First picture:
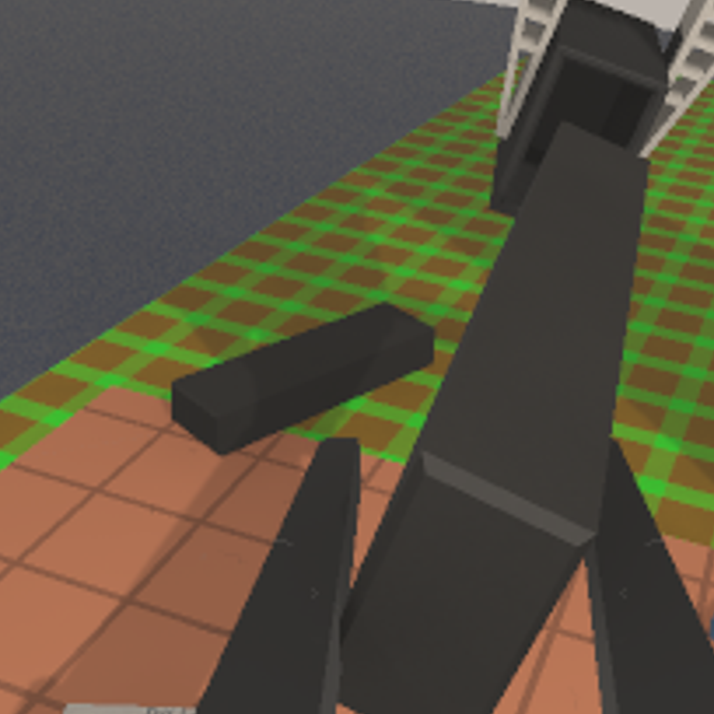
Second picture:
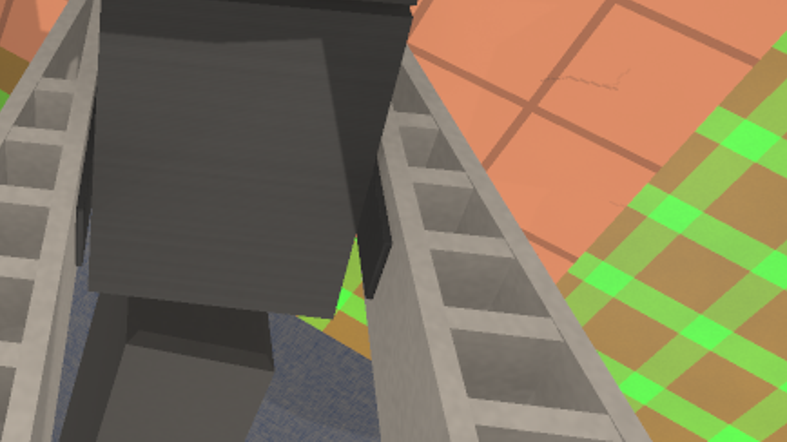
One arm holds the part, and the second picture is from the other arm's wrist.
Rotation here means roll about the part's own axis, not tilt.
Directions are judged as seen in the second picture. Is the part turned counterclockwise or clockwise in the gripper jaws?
Counterclockwise
